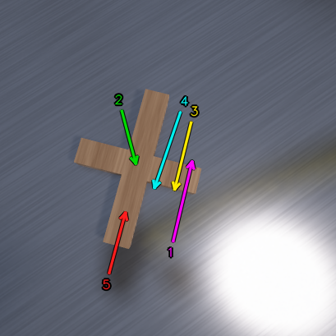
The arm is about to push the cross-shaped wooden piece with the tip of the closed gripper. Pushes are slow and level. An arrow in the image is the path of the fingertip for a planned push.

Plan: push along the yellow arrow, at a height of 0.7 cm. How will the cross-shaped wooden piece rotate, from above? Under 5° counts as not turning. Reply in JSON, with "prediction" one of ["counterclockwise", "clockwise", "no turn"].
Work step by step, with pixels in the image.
The push goes from (191, 122) to (174, 189).
In the image, it goes mostly down.
The center of mass is at (138, 166).
The push's line passes right of the center of mass.
Pushing down, right of the center of mass, turns it clockwise.
Answer: {"prediction": "clockwise"}
